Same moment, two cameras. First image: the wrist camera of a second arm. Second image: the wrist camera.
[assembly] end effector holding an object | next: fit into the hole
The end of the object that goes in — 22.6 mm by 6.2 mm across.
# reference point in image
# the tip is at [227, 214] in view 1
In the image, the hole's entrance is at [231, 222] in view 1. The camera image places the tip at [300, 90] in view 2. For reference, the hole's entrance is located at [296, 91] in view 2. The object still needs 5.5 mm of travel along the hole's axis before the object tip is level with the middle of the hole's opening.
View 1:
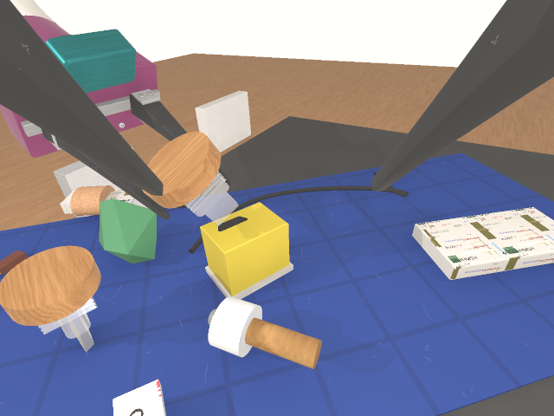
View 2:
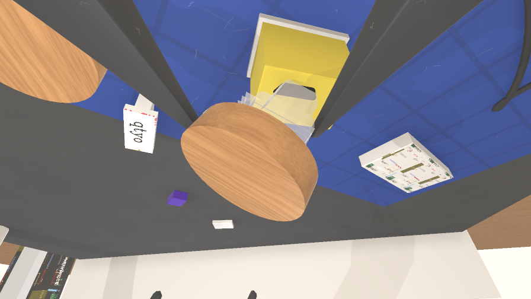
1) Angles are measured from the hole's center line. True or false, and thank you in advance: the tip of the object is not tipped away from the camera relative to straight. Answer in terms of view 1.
False
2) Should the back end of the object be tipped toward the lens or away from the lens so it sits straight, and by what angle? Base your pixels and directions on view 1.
Away from the lens, 14.9°
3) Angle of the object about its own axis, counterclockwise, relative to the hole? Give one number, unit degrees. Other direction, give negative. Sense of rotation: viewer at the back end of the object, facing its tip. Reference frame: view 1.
+1.7
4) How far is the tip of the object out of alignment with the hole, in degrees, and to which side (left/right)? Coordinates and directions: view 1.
25.9 degrees, right
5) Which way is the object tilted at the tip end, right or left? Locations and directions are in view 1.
Right
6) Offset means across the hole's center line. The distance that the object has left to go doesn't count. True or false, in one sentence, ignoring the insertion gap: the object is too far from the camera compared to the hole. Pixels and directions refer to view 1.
True, it is too far from the camera.
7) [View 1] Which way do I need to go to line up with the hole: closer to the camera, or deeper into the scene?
Closer to the camera.
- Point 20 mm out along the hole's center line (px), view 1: [228, 200]
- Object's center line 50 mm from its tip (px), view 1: [186, 174]
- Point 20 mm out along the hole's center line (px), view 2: [300, 118]
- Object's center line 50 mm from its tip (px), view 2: [254, 156]
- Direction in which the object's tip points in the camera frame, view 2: [0.46, -0.67, 0.58]
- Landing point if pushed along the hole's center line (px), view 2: [299, 83]
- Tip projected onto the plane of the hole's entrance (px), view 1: [228, 219]
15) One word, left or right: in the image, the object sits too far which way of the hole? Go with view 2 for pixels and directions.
right
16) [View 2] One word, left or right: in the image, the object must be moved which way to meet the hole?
left
